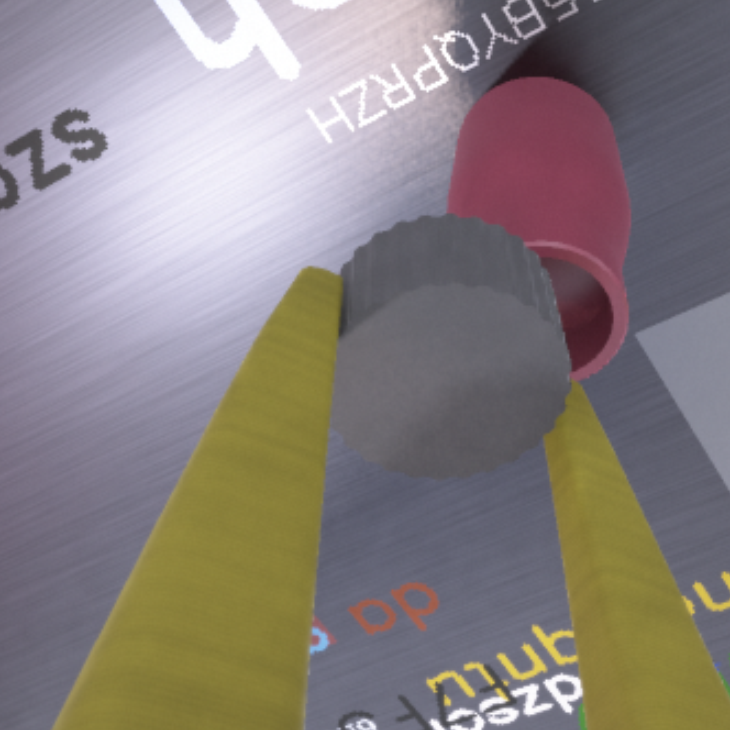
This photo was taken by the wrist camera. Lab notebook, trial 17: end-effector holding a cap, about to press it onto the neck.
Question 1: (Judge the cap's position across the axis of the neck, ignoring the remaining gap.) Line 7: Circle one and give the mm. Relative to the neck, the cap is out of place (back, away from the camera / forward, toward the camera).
Forward, toward the camera, 4.2 mm

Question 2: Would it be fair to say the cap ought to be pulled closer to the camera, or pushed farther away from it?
pushed

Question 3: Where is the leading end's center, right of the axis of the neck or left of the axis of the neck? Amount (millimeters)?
Left, 15.2 mm

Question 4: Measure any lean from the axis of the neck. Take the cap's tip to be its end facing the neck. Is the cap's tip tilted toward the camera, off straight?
Yes.

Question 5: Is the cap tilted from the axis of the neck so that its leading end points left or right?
Left
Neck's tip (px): [541, 319]
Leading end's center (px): [443, 309]
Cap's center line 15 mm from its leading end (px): [446, 378]
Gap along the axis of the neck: 5.1 mm
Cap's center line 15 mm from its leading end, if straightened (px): [433, 374]
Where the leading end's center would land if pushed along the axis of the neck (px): [445, 290]
